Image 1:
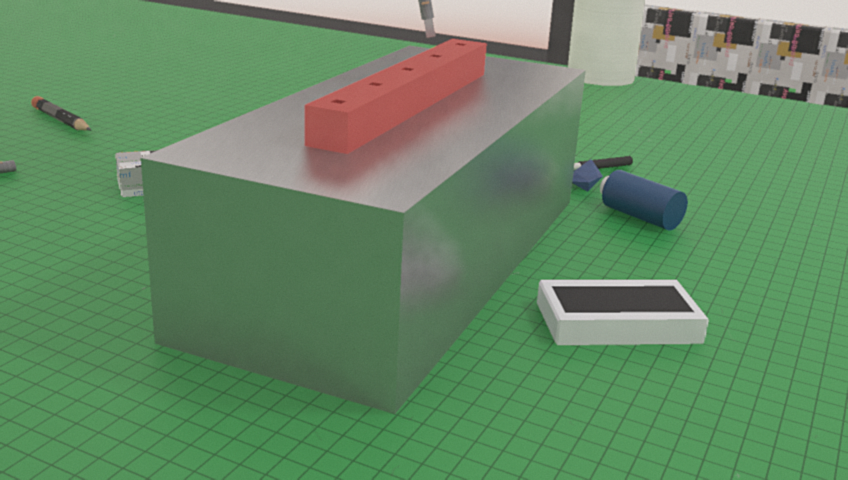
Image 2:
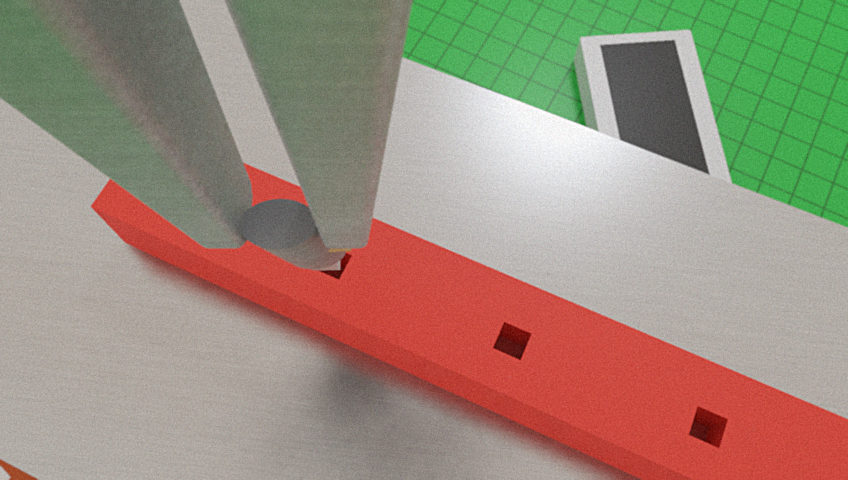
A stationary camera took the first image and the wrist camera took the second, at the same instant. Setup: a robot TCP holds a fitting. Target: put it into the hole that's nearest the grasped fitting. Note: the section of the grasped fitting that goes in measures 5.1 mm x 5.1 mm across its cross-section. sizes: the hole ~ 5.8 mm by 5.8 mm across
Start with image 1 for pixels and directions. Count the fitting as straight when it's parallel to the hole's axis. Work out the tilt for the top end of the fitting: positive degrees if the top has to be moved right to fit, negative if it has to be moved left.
+13°
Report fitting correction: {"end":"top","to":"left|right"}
{"end":"top","to":"right"}
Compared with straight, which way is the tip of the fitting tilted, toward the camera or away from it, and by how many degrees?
Toward the camera, 5°
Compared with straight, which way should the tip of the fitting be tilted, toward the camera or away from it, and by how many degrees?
Away from the camera, 5°
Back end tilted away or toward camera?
away
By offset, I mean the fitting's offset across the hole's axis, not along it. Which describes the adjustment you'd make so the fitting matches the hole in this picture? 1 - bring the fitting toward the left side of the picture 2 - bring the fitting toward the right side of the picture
2
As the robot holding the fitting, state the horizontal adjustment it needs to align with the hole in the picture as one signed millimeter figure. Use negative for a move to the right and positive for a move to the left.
-3.2 mm
